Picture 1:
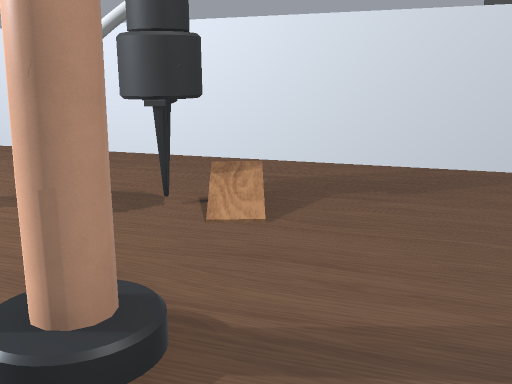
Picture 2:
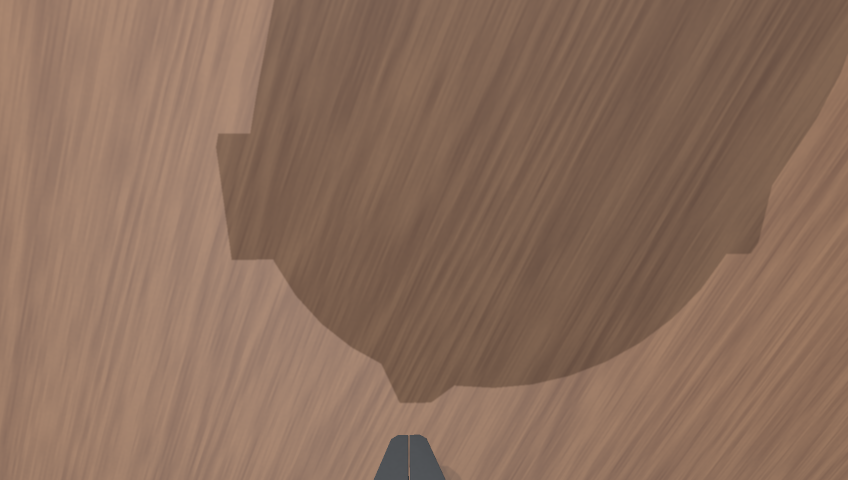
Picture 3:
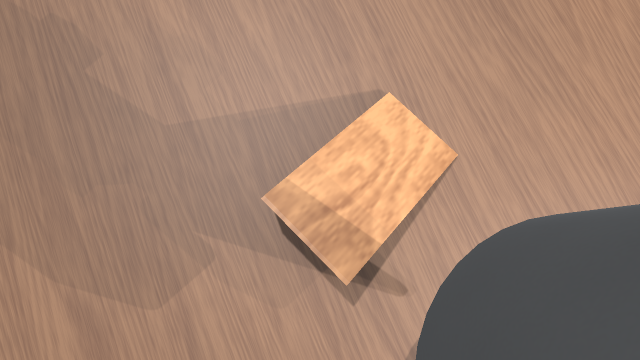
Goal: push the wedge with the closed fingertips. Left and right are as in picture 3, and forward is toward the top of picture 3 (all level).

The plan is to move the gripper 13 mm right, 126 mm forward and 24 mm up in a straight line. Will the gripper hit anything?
No.
